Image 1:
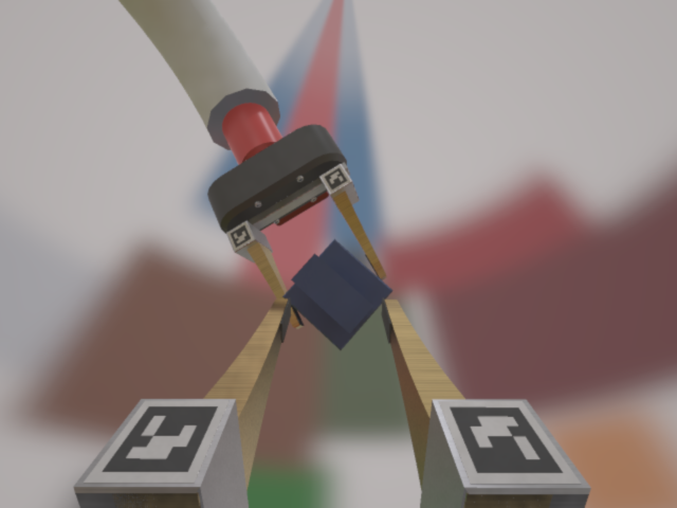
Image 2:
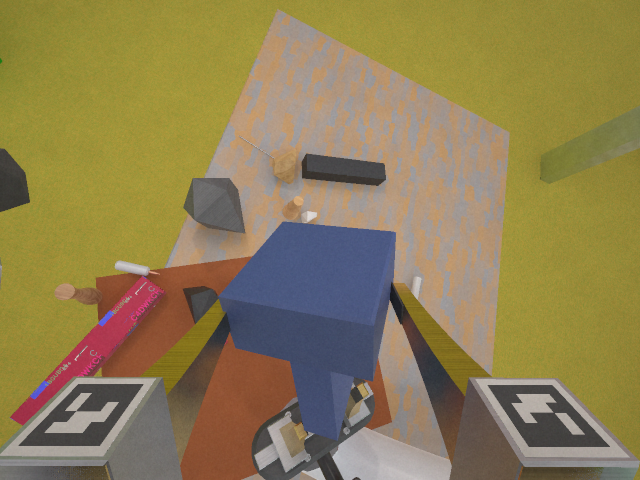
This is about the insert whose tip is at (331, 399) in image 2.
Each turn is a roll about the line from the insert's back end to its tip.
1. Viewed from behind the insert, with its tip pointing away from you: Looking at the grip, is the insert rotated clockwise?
Yes
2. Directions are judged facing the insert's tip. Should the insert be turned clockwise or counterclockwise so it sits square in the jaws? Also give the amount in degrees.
Clockwise, 18 degrees
